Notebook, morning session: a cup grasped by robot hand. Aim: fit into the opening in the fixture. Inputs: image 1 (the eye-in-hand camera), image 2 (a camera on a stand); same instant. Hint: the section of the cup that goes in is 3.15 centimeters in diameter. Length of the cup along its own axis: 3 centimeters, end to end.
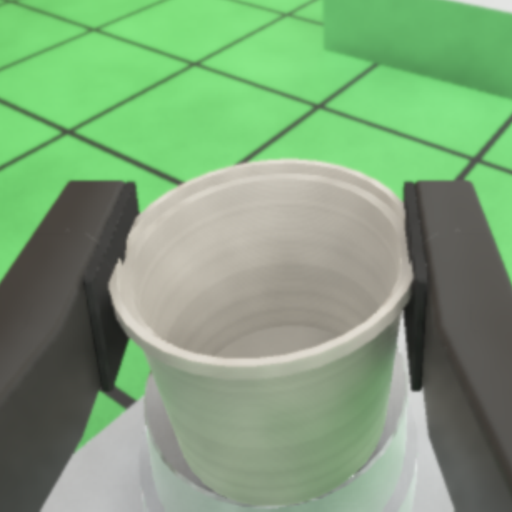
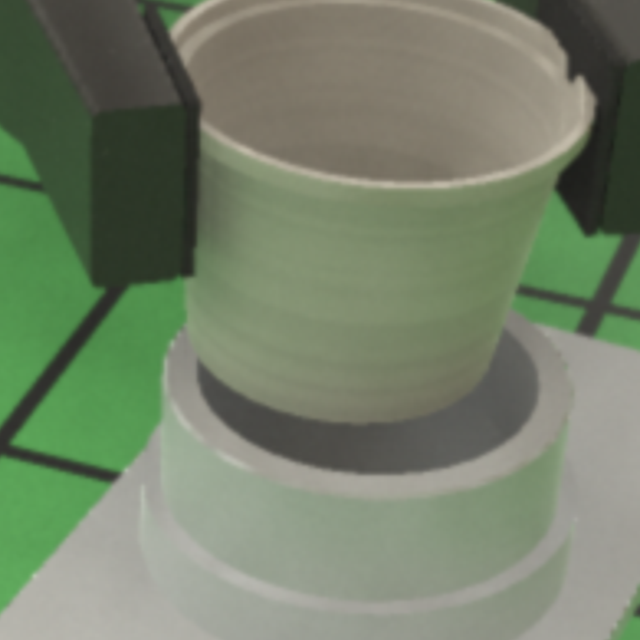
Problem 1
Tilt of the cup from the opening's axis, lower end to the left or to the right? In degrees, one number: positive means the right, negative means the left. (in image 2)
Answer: -3
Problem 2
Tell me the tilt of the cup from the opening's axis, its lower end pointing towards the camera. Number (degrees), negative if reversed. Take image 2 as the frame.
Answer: -1
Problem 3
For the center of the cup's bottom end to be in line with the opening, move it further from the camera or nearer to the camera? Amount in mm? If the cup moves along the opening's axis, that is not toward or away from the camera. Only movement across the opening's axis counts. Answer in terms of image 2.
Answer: Nearer, 5.5 mm
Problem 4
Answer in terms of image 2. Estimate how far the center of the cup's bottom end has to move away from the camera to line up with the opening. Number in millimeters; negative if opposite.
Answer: -5.5
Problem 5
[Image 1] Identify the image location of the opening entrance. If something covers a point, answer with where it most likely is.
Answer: (277, 375)
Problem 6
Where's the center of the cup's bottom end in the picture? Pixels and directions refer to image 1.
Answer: (283, 404)
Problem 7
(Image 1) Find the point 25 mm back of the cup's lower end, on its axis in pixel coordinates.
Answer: (269, 271)
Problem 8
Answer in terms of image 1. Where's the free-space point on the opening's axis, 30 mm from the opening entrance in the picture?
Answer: (270, 223)
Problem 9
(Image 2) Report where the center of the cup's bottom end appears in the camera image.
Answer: (338, 333)
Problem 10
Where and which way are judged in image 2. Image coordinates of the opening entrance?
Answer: (366, 374)
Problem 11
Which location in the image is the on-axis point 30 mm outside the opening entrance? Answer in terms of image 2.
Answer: (390, 110)
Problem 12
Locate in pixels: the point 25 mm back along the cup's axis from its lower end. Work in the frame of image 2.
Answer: (369, 119)
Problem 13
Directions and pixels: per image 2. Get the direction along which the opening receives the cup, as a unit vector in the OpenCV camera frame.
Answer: [0.02, 0.78, 0.63]
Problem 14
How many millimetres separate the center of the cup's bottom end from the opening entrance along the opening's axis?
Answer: 1.2 mm
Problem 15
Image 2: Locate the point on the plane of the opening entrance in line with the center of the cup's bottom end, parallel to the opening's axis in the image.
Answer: (338, 342)
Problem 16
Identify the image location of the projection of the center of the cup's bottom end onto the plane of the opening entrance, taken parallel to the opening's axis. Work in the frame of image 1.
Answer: (283, 410)
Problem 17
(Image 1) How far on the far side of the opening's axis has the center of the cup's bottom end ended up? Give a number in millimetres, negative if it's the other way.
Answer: -6.3
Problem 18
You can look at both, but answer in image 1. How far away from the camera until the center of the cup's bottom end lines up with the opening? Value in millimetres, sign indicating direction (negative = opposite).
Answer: +6.3
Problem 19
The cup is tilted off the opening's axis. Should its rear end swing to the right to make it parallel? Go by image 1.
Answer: Yes
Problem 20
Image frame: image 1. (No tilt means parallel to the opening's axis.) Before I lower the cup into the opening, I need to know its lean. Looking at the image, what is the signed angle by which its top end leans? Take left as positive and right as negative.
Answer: 3°
